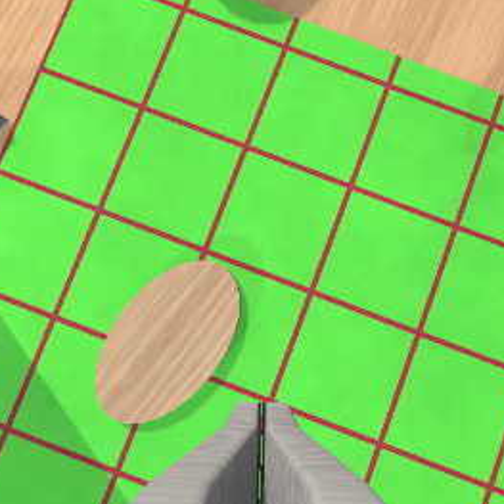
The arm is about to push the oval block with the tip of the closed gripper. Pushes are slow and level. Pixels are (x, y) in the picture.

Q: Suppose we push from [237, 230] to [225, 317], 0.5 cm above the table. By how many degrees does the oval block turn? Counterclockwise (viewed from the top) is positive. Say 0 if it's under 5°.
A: -24
